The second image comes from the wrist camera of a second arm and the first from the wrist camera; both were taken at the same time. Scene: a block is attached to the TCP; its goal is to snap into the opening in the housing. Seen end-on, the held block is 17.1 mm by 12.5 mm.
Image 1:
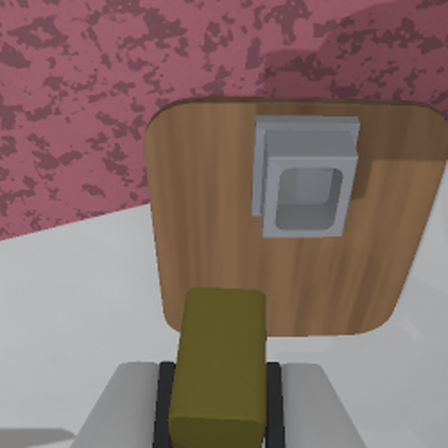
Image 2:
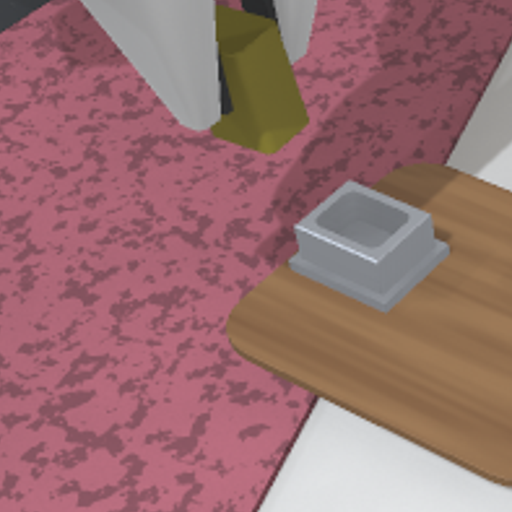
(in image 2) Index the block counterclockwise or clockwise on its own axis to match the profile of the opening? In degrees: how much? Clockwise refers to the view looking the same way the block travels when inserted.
0.0°
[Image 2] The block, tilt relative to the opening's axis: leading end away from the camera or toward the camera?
Toward
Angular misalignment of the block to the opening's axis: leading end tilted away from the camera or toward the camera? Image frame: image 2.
Toward
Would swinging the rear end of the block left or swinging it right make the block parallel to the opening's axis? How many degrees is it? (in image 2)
Right, 5.9°
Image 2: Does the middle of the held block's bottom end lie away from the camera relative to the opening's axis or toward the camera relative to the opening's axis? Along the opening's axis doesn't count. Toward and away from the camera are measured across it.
Toward
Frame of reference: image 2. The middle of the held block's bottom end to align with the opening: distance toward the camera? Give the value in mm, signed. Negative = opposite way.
-8.9
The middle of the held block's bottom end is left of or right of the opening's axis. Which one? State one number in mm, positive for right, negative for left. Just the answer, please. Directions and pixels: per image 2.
-16.2
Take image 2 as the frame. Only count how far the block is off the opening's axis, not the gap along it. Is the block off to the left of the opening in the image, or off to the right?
It's off to the left.
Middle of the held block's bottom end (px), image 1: (225, 323)
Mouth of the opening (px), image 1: (308, 200)
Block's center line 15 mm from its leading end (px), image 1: (219, 400)
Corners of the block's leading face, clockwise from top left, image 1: (185, 284), (267, 288), (260, 355), (189, 352)
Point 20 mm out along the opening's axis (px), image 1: (320, 272)
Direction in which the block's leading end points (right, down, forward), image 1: [0.09, -0.59, 0.80]
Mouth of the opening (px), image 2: (362, 219)
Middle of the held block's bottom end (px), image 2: (261, 128)
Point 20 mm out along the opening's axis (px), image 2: (348, 145)
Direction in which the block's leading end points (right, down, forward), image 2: [0.15, 0.69, 0.71]
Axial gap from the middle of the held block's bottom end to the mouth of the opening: 34.4 mm
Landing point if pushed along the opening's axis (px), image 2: (292, 260)
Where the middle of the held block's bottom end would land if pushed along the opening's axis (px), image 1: (224, 185)
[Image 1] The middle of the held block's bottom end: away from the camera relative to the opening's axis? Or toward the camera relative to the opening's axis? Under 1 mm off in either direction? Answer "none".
Toward
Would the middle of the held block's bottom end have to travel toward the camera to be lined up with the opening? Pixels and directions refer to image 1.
No
